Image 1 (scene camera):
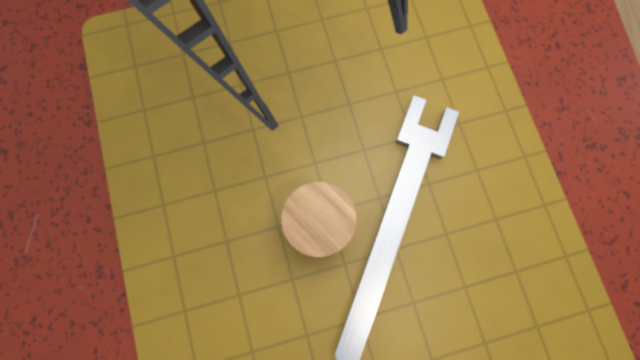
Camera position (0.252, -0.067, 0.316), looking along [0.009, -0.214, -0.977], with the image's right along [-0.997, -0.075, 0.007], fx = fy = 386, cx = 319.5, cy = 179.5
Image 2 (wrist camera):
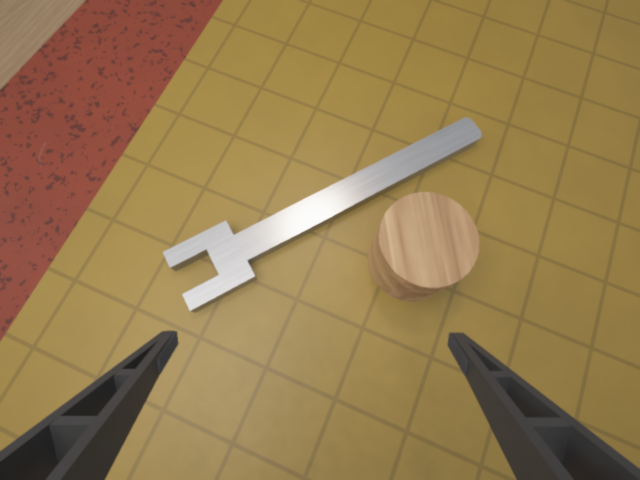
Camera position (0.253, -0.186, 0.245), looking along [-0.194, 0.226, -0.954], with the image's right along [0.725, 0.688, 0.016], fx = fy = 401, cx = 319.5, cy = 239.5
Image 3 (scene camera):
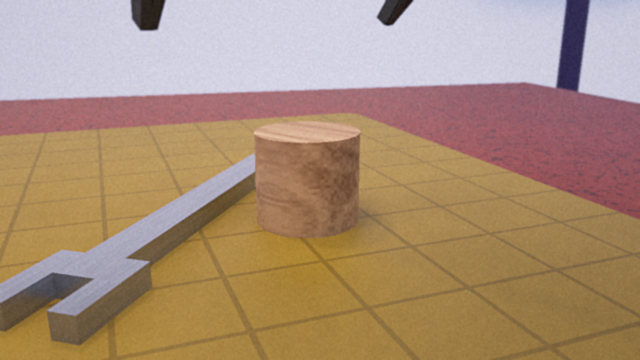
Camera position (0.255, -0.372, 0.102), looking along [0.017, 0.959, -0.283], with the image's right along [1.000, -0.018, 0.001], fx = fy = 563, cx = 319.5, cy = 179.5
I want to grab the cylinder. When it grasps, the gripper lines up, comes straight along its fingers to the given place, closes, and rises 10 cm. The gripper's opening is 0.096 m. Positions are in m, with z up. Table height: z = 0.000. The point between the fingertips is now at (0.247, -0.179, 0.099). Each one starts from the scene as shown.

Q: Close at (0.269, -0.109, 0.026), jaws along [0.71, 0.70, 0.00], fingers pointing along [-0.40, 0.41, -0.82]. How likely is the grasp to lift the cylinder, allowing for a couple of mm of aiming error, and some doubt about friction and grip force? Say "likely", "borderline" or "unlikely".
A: unlikely

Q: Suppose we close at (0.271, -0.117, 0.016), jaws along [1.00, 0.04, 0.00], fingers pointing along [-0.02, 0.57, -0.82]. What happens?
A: A finger catches its edge, and pushes it aside.

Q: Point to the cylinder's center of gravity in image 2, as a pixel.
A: (418, 250)

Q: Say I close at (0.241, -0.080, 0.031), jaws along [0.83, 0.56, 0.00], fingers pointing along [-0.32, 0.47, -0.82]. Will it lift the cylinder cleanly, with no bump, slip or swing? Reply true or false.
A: true

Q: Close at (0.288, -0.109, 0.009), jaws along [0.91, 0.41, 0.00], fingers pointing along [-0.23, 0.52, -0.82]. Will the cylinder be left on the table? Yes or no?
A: Yes

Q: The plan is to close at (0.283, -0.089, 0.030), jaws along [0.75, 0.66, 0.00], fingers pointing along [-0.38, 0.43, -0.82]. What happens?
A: A finger hits the cylinder on the way in.

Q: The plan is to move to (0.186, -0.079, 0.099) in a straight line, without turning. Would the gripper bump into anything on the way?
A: No.

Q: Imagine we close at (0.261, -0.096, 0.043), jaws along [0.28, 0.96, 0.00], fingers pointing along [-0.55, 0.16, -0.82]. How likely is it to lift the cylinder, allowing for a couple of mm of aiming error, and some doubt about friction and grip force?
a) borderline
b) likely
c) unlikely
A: b

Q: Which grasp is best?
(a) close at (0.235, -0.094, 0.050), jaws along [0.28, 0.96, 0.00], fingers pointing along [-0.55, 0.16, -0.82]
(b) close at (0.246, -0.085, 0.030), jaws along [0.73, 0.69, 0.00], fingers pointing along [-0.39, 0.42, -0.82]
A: (b)

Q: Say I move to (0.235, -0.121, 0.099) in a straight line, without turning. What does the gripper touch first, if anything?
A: Nothing

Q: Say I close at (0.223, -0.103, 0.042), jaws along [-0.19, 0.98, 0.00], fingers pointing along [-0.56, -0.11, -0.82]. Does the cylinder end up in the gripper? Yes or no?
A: No

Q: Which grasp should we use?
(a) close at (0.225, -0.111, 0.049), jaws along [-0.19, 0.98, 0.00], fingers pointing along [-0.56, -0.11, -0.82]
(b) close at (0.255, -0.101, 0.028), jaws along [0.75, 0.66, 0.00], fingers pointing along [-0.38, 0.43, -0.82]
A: (b)

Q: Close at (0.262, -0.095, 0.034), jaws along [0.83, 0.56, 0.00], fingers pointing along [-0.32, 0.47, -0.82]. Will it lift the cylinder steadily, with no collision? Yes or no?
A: Yes

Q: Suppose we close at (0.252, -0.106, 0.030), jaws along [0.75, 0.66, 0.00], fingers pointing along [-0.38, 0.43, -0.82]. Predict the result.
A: It's held firmly, and lifts cleanly.
